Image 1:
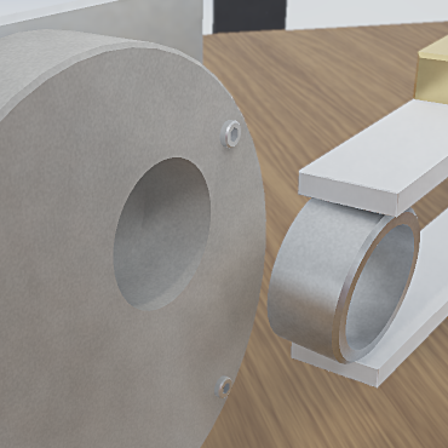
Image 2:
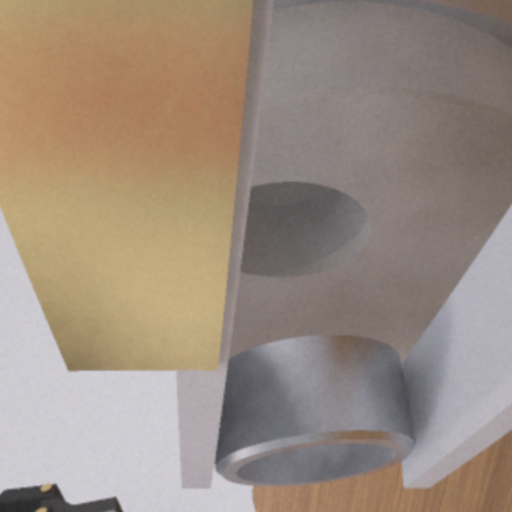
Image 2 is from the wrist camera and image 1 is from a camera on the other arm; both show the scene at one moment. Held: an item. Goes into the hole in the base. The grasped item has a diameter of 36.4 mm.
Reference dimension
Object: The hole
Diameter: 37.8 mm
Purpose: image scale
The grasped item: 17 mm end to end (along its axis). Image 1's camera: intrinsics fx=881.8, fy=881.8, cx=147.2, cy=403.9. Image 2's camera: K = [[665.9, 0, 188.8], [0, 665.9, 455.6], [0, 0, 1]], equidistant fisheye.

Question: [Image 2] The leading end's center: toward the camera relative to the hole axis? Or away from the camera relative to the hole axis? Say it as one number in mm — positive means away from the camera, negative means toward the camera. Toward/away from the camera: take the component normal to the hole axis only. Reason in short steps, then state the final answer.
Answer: Image 2: leading end at [304, 375], hole at [285, 234]
Image 1: leading end at [312, 263], hole at [164, 236]
Let g be the gap along the axis, d the offset away from image 2's camera, and s the offset to the right in image 2
s ≈ 1.8 mm
In image 2 it looks 26.3 mm out along the axis: 0.83 g + 0.56 d = 26.3
In image 1 it looks 33.9 mm out along the axis: 0.81 g - 0.44 d + 0.39 s = 33.9
Solving: g = 36.8 mm, d = -7.6 mm
So: -7.6
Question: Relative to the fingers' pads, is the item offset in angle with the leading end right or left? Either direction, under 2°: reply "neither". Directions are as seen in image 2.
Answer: left
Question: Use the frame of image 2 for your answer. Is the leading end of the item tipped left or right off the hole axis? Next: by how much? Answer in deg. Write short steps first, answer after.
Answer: Leading end at [304, 375]
10 mm back along its center line: [311, 427]
If it were straight, that would be at [307, 427]
The difference has a component of 4.1 px right
At about 5.49 px/mm, that's 4.1 / 5.49 = 0.7 mm
Its rear end leans asin(0.7 / 10) = 4° that way, so its leading end points left
So: 4° left
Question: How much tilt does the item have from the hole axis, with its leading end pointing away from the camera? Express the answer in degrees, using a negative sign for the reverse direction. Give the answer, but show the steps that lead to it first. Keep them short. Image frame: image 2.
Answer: Leading end at [304, 375]
10 mm back along its center line: [311, 427]
If it were straight, that would be at [307, 427]
The difference has a component of 0.4 px away from the camera
At about 1.63 px/mm, that's 0.4 / 1.63 = 0.2 mm
Its rear end leans asin(0.2 / 10) = 1° that way, so its leading end points toward the camera
So: -1
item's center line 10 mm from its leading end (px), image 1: [351, 277]
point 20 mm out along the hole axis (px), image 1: [231, 256]
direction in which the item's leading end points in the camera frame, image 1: [-0.76, -0.40, 0.50]
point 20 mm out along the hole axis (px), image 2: [291, 314]
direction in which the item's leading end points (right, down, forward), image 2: [-0.08, -0.97, 0.25]
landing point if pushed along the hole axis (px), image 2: [292, 213]
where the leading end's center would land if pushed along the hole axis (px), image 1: [184, 226]
